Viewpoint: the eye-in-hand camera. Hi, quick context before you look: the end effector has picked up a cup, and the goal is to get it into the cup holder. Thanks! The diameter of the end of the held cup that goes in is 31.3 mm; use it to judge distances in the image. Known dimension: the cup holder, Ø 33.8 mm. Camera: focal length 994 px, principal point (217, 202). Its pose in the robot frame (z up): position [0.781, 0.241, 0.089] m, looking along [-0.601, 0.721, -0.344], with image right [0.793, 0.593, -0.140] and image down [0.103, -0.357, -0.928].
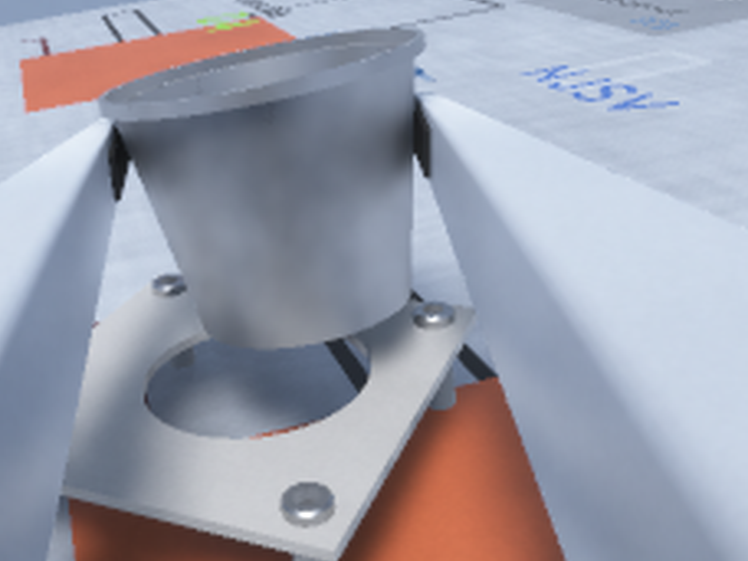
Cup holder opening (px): (255, 372)
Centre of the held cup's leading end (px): (306, 303)
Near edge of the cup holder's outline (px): (260, 437)
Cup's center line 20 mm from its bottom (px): (280, 175)
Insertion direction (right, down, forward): [0.14, 0.93, 0.34]
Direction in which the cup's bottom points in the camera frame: [0.21, 0.95, 0.24]
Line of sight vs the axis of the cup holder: 60°
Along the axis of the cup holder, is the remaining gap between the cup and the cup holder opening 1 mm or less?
No
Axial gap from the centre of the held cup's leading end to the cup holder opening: 7 mm
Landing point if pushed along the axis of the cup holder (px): (311, 346)
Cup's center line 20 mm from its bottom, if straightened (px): (290, 177)
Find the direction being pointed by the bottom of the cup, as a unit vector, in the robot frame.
[0.12, -0.04, -0.99]
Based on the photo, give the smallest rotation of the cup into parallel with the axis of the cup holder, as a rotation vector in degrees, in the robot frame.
[2, 7, 0]
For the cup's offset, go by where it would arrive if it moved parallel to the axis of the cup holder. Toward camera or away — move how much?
5 mm toward the camera.
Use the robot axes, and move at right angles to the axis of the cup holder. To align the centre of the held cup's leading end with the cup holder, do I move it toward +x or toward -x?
-x
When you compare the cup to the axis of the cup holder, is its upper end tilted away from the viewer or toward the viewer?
Away
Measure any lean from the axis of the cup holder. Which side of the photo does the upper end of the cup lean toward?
The left.
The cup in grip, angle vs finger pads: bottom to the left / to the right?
Right
